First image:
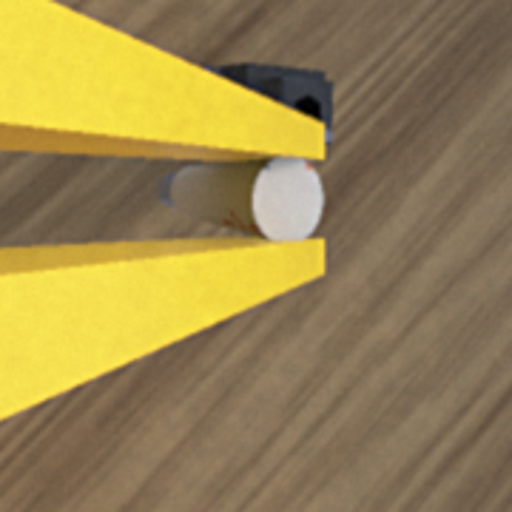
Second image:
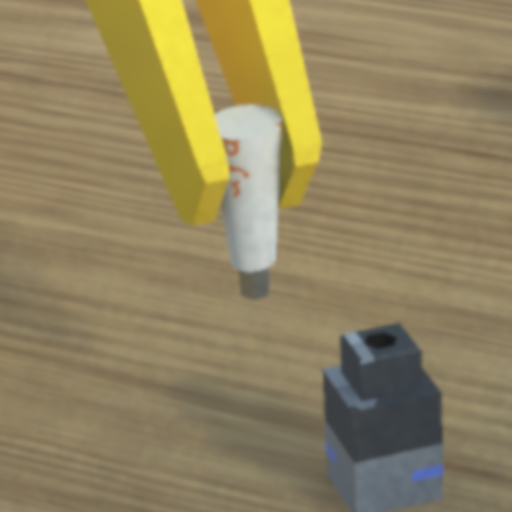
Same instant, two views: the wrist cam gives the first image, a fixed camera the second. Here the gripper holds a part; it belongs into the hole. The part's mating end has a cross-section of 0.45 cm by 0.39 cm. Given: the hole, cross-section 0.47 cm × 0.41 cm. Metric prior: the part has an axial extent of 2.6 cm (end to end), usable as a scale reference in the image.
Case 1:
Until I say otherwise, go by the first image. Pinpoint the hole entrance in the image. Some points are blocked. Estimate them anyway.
[308, 111]

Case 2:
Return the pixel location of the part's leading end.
[171, 190]

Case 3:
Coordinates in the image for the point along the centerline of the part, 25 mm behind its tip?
[281, 199]

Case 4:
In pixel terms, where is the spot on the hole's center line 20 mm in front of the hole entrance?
[390, 106]

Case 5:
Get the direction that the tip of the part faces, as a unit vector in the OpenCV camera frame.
[-0.69, -0.05, 0.72]

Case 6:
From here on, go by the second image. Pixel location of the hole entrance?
[380, 340]

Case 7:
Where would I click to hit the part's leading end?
[255, 291]

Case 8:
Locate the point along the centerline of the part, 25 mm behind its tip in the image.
[244, 131]

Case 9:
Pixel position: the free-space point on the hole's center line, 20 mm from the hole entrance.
[376, 204]

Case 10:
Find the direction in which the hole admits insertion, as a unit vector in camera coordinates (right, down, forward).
[0.05, 0.84, 0.54]

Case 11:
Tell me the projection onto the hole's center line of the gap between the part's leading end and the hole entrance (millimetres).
0 mm

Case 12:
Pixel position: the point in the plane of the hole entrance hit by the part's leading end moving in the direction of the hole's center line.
[255, 293]

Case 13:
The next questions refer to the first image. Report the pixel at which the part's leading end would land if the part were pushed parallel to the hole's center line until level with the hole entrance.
[170, 190]

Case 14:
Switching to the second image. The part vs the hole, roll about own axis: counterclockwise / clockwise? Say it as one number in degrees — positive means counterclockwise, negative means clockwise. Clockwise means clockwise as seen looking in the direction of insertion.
5

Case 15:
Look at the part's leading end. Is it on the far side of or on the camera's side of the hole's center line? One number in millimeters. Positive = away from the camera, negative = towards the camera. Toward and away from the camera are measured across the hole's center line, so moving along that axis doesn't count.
15

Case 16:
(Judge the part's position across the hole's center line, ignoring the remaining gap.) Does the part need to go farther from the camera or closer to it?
Closer to the camera, by 15 mm.

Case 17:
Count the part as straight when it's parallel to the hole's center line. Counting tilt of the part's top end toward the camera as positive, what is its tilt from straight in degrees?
4°

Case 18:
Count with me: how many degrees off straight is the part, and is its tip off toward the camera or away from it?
4 degrees, away from the camera.

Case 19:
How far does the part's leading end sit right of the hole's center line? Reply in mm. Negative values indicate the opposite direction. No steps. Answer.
-17

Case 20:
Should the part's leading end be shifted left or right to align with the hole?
Right

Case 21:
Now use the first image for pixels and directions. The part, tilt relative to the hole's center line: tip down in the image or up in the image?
Up

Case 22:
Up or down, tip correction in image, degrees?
Down 2°
